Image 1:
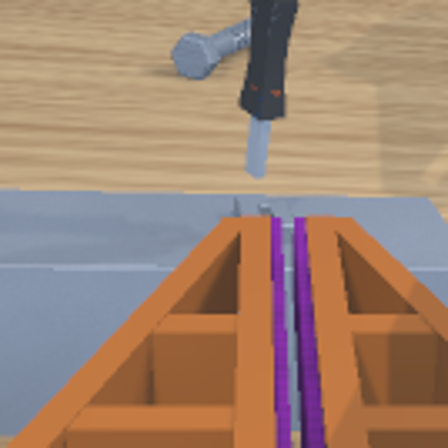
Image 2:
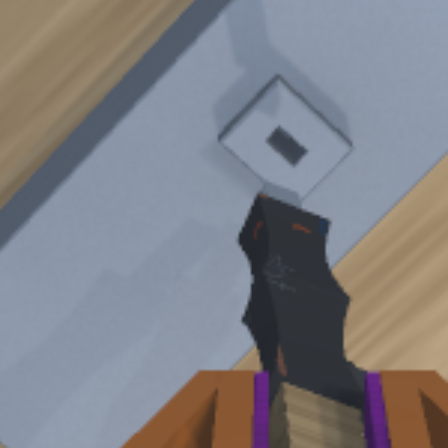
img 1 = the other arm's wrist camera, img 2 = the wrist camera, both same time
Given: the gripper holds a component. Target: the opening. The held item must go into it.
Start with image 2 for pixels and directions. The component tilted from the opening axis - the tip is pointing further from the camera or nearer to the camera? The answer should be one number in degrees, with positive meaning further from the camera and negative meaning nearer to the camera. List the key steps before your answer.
If it were straight, the component would be seen about 17° from end-on
It's seen about 17° from end-on
Its rear end leans 17 - 17 = 0°
Answer: 0
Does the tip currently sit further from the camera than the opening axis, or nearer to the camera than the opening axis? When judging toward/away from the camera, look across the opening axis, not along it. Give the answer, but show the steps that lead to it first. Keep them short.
Image 2: tip at (278, 194), opening at (286, 146)
Image 1: tip at (254, 174), opening at (265, 210)
Let g be the gap along the axis, d the offset away from image 2's camera, and s the offset to the right in image 2
s ≈ -1.7 mm
In image 2 it looks 5.3 mm out along the axis: 0.26 g + 0.97 d + 0.02 s = 5.3
In image 1 it looks 6.9 mm out along the axis: 0.9 g - 0.38 d - 0.19 s = 6.9
Solving: g = 8.7 mm, d = 3.2 mm
Answer: Further
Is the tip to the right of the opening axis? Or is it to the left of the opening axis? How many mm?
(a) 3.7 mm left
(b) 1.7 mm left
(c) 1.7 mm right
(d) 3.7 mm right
b
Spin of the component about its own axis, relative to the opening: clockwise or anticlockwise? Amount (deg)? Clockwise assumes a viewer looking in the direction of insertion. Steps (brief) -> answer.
Across its tip, its midline runs from (261, 187) to (295, 200)
Matched to the opening, that would run from (265, 182) to (291, 206)
So it's rolled about 21° anticlockwise
Answer: Anticlockwise, 21°
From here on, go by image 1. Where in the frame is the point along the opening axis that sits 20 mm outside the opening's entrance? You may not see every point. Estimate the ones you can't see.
(276, 118)
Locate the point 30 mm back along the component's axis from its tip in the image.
(270, 28)
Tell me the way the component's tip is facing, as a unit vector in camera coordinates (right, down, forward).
[-0.10, 0.93, 0.34]
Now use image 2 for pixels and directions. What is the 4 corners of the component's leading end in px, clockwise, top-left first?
(265, 179), (298, 192), (291, 208), (258, 195)
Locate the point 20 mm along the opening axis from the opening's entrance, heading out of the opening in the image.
(294, 194)
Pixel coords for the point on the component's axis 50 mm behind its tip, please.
(304, 373)
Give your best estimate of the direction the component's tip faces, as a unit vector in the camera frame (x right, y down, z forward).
[-0.04, -0.31, 0.95]
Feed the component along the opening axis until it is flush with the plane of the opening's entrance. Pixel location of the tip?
(276, 173)
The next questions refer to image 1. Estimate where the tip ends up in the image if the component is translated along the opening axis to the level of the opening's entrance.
(250, 213)
